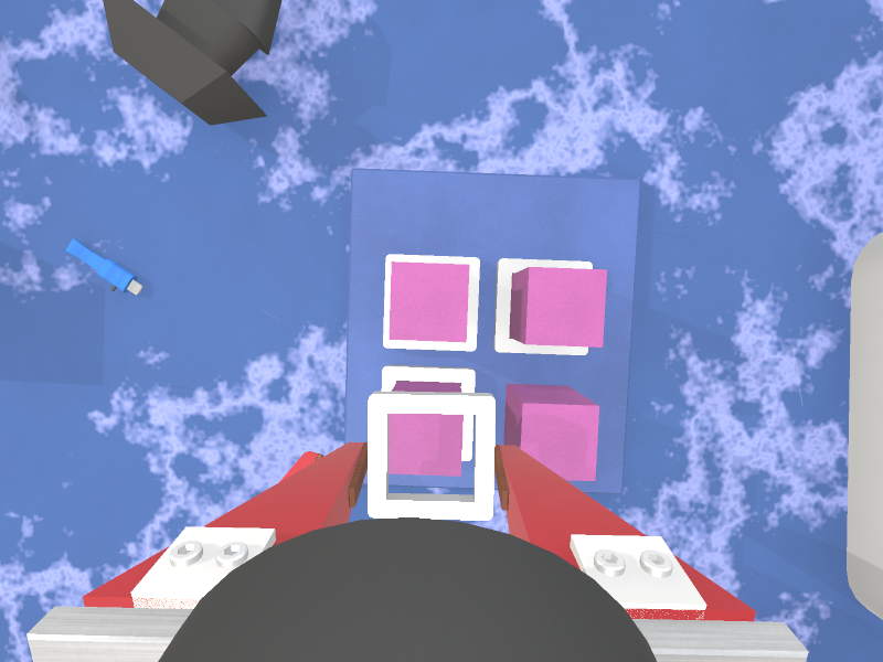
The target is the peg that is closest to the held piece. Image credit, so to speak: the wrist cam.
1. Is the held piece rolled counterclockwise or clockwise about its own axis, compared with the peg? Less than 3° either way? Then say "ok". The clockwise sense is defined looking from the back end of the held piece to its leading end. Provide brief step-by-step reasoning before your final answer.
Across its leading end, its midline runs from (370, 450) to (492, 453)
Matched to the peg, that would run from (370, 449) to (492, 454)
So it's rolled about 1° counterclockwise
Answer: ok

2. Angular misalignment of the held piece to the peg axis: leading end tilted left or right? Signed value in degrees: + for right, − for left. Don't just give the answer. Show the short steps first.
Leading end at (431, 452)
10 mm back along its center line: (430, 463)
If it were straight, that would be at (431, 462)
The difference has a component of 0.6 px left
At about 3.44 px/mm, that's 0.6 / 3.44 = 0.2 mm
Its back end leans asin(0.2 / 10) = 1° that way, so its leading end points right
Answer: 1

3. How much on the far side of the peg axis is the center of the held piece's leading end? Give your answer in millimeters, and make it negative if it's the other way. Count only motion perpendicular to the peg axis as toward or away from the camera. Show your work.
Leading end at (431, 452), peg at (424, 437)
Gap along the axis ≈ 11.5 mm
Pushed straight on, it lands at (432, 441)
Its miss has a component of 3.2 px away from the camera
Scale that way ≈ 2.93 px/mm
Offset = 3.2 / 2.93 = 1.1 mm
Answer: 1.1
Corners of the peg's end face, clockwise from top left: (387, 398), (464, 400), (461, 476), (384, 473)
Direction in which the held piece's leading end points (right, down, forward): [0.02, -0.06, 1.00]
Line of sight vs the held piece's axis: 18°
